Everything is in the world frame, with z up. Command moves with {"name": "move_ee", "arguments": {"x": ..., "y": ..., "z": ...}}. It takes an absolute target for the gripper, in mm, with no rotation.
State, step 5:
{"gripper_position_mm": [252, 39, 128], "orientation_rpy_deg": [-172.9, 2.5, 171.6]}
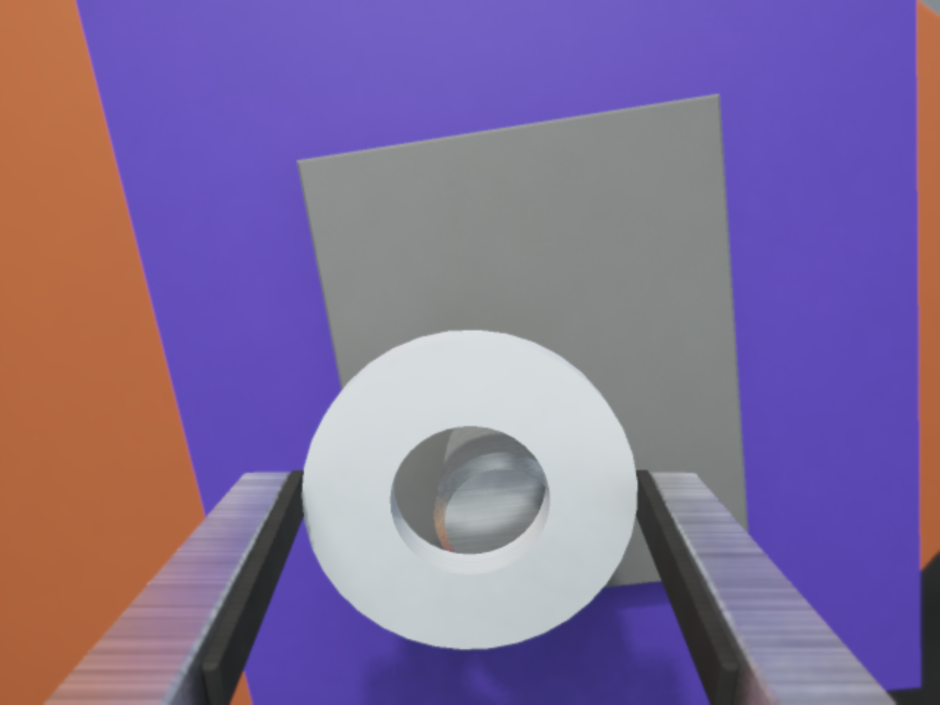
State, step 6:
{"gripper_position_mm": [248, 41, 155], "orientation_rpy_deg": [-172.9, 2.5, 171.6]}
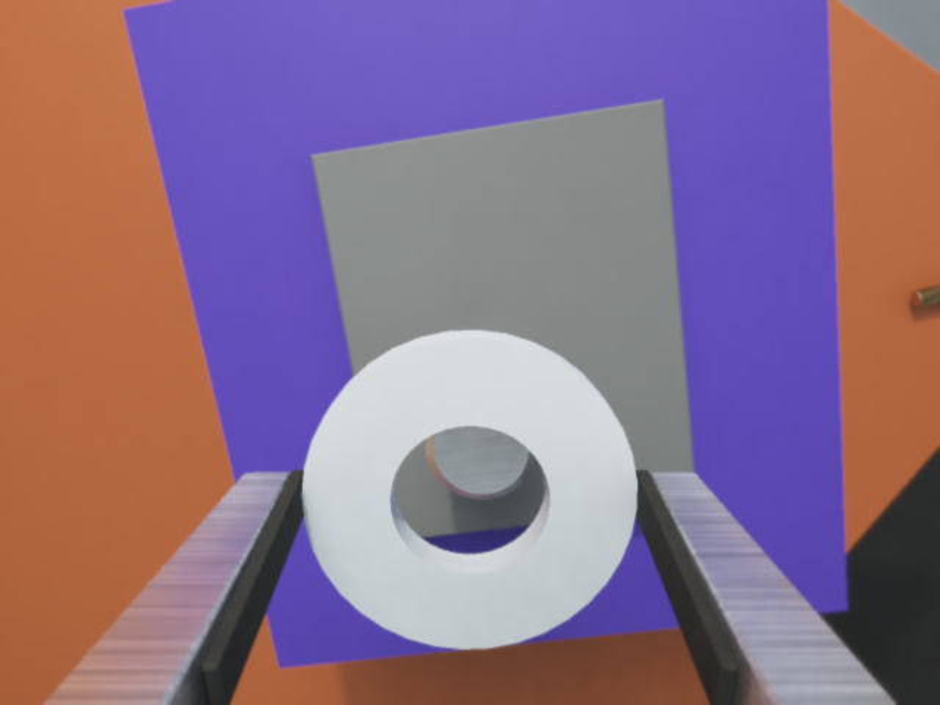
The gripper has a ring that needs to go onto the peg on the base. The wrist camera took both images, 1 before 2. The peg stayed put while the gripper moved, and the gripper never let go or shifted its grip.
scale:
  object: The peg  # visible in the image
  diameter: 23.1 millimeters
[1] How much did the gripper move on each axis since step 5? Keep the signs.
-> [-4, 2, 27]

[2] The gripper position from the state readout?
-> [248, 41, 155]

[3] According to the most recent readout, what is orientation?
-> [-172.9, 2.5, 171.6]
